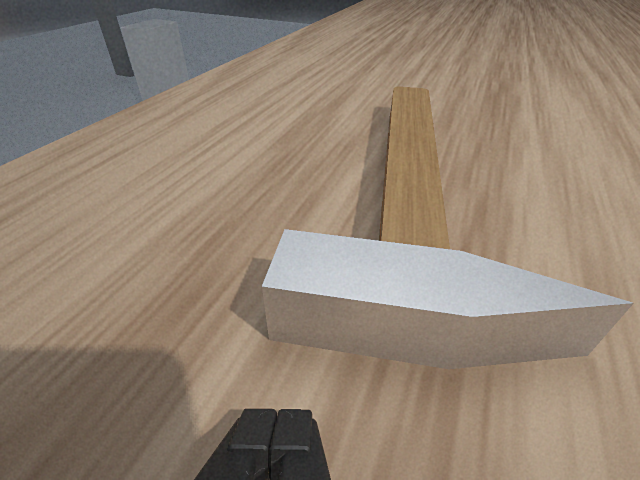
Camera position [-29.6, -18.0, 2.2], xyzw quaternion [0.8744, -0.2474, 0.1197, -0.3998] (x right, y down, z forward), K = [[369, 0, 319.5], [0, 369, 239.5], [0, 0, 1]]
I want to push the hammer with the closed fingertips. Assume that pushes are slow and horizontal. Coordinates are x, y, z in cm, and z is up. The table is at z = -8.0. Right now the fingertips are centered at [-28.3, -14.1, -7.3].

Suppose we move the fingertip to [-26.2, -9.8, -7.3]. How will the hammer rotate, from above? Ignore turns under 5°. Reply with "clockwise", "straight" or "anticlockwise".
clockwise
